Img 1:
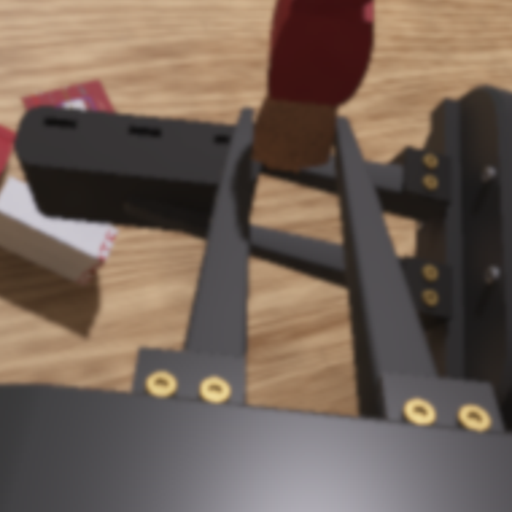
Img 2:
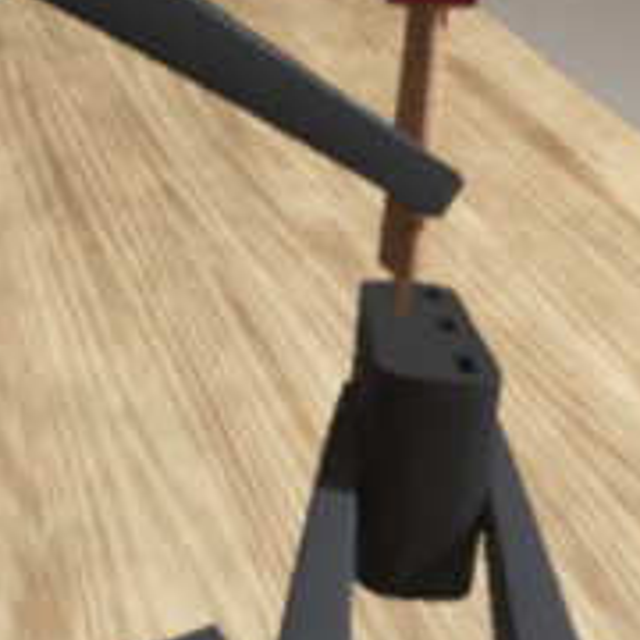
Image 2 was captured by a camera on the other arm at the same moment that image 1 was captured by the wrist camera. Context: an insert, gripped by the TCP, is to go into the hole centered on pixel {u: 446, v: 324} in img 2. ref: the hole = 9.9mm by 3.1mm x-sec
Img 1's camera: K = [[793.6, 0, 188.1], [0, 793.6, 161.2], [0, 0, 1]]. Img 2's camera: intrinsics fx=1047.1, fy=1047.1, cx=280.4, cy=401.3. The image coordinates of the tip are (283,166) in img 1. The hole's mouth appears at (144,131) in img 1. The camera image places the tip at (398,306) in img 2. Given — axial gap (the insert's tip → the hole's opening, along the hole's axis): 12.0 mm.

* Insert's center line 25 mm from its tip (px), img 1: (296,119)
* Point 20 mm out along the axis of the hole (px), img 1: (142,94)
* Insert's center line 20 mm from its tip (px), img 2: (412,166)
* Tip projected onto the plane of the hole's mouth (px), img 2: (390,385)
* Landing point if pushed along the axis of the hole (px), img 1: (278,185)
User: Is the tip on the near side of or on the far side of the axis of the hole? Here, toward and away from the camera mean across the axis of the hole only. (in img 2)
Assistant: Near side
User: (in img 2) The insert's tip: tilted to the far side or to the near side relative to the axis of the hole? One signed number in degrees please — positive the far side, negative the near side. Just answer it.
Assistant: 1
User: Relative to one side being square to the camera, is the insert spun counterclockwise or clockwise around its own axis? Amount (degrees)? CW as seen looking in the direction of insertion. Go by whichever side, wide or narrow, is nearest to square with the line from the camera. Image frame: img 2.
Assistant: Can't tell exactly from this view: somewhere between 18° clockwise and 10° counterclockwise. I'd look again from closer, or from another side.
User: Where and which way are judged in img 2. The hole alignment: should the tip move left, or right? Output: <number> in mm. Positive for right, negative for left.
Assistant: 8
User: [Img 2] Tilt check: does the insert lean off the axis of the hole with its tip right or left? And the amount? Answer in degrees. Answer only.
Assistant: 1° right
